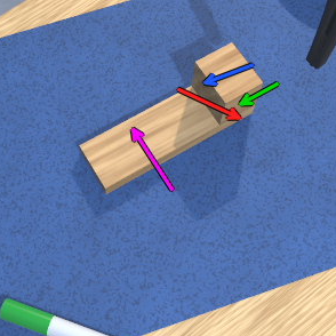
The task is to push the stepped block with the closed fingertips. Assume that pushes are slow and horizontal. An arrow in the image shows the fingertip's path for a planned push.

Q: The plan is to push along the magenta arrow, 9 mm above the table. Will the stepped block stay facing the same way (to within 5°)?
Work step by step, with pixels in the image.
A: The push goes from [171, 189] to [133, 129].
In the image, it goes mostly up.
The center of mass is at [190, 111]. Projected to the push's height, it's at [190, 116].
The push's line passes left of the center of mass.
Pushing up, left of the center of mass, turns it clockwise.
Answer: No.
